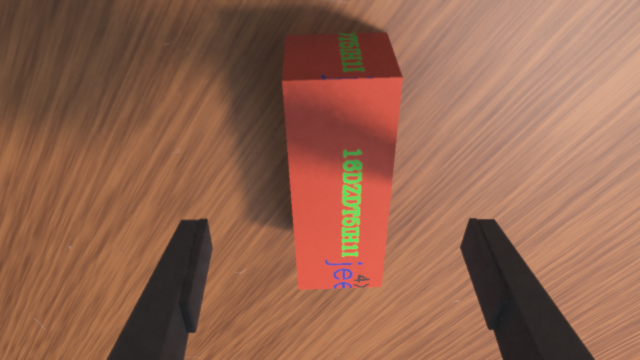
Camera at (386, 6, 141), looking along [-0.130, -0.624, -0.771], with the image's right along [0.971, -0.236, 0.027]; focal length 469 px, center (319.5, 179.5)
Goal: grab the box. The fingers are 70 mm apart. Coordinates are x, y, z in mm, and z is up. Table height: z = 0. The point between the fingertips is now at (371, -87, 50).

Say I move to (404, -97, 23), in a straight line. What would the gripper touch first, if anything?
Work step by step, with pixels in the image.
Path of the gripper's tip: (338, 232) to (439, 173)
Height above the table: 50 mm to 23 mm
After 34 mm, a finger hits the box at (301, 199).
Answer: The box
